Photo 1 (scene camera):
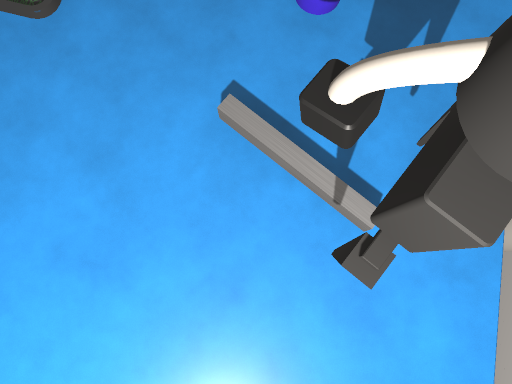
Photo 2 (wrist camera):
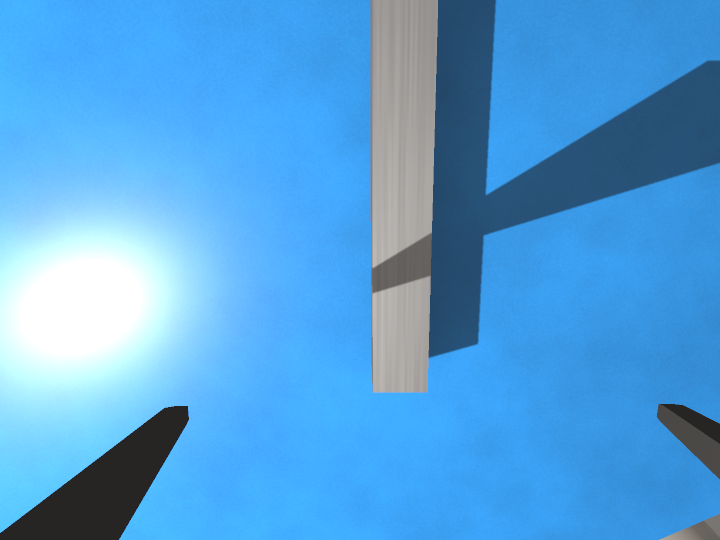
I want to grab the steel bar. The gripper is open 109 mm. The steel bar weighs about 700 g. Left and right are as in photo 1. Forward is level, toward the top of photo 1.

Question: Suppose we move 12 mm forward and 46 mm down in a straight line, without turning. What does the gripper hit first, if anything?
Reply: Nothing
